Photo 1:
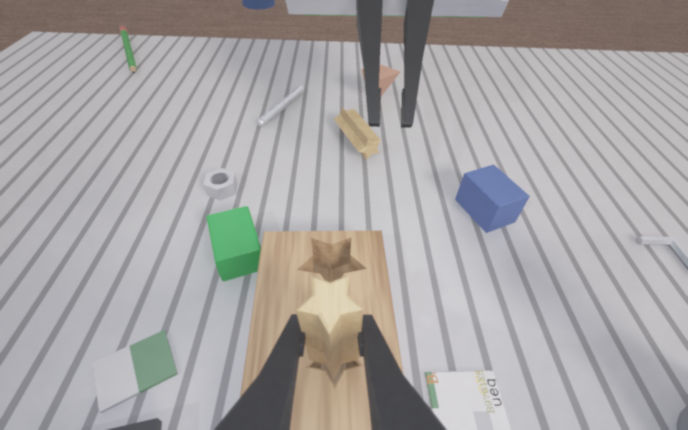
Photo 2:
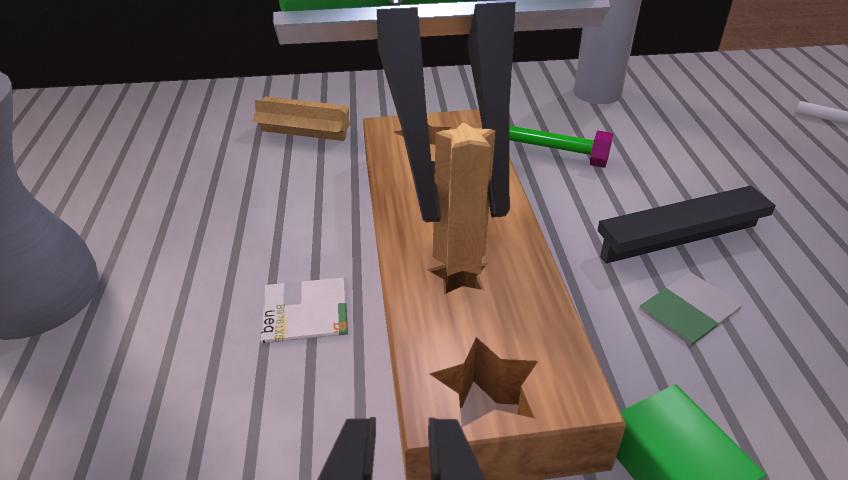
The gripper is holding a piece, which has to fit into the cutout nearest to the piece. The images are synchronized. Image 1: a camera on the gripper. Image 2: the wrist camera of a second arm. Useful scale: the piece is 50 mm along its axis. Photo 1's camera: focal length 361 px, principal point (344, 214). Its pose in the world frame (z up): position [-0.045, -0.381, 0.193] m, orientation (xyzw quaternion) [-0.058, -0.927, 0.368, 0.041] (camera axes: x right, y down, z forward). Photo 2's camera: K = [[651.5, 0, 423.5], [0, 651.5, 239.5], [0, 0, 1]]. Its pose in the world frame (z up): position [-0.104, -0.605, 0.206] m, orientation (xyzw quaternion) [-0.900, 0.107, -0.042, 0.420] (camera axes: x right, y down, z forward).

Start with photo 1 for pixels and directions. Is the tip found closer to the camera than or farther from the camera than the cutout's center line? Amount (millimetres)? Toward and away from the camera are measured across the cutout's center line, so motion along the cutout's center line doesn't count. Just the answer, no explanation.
0.2 mm closer
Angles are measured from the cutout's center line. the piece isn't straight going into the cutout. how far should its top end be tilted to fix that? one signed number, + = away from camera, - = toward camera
+6°
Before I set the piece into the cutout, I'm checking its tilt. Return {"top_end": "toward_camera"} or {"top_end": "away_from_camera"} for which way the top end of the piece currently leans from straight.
{"top_end": "toward_camera"}
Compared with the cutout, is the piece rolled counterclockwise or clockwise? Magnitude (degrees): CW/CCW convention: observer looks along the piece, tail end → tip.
2 degrees clockwise
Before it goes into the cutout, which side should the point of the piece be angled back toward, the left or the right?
It should be angled back toward the left.
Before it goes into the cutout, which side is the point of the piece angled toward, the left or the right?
It's angled toward the right.
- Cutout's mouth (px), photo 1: (334, 357)
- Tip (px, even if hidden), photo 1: (333, 352)
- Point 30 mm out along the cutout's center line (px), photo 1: (335, 322)
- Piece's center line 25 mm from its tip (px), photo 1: (332, 330)
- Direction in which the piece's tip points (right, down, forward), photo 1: [0.00, 0.61, 0.79]
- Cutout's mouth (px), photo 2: (459, 273)
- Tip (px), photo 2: (460, 263)
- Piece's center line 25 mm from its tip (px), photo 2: (463, 203)
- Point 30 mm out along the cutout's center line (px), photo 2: (461, 207)
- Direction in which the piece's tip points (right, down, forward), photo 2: [-0.01, 0.83, 0.56]
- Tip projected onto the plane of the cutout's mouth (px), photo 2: (460, 273)
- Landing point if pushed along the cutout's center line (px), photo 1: (333, 357)
